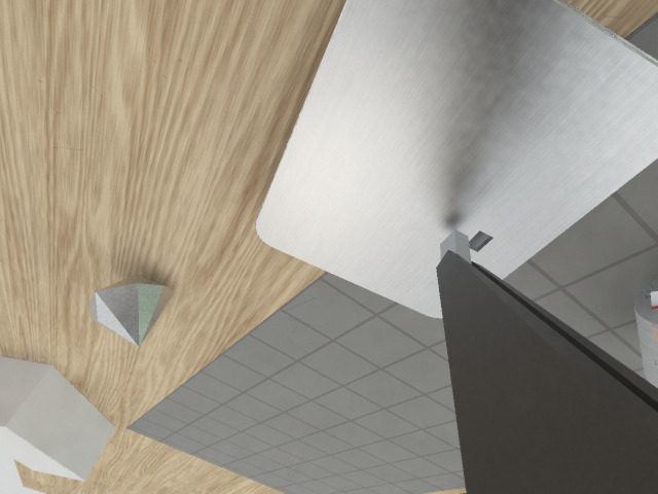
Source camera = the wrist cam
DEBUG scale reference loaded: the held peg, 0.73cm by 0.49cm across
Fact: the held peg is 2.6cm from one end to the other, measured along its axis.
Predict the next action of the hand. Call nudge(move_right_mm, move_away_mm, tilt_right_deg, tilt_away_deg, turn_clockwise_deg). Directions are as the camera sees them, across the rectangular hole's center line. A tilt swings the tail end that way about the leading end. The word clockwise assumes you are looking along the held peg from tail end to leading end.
nudge(7.3, 5.9, 0, 0, 0)
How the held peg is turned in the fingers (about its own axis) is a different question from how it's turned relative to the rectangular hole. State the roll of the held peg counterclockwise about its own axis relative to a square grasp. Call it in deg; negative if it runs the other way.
0
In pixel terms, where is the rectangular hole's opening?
(478, 241)
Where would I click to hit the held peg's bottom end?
(453, 240)
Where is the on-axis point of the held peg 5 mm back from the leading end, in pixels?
(454, 251)
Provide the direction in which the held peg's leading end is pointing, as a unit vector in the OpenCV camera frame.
[0.18, -0.68, 0.71]
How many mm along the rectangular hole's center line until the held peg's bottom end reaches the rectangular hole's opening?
4.6 mm
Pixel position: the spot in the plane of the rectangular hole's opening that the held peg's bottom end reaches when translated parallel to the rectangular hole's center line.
(453, 230)
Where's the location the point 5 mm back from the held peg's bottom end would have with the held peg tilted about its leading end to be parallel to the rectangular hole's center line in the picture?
(454, 251)
